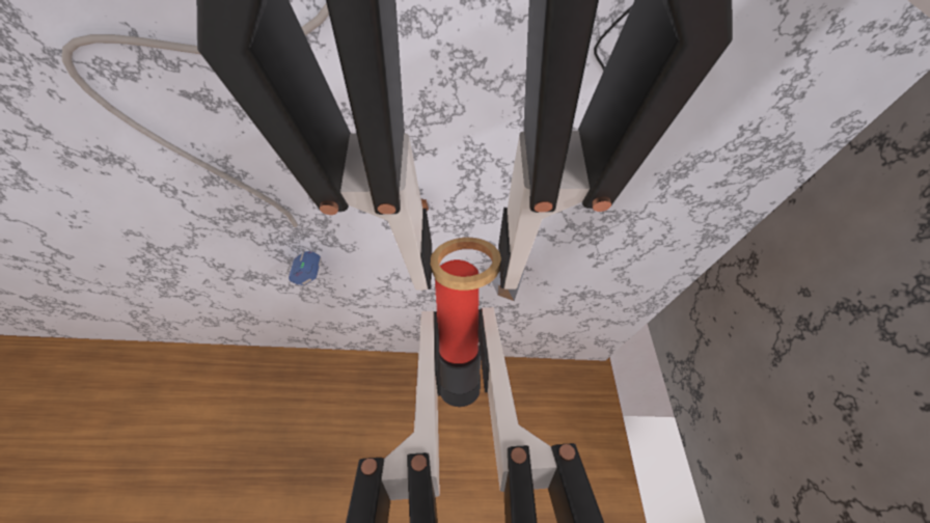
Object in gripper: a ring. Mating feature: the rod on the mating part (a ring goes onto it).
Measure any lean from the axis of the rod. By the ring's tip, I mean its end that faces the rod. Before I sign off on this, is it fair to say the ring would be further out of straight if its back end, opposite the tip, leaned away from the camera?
No

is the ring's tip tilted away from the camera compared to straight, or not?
yes

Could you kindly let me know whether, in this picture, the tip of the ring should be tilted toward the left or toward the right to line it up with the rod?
The tip should be tilted toward the left.

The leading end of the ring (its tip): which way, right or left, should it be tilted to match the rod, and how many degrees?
Left, 2.7°

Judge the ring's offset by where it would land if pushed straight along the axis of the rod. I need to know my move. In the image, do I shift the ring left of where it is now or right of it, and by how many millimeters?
Left of it, 3.8 mm

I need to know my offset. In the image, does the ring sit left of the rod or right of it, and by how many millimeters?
Right of it, 3.8 mm
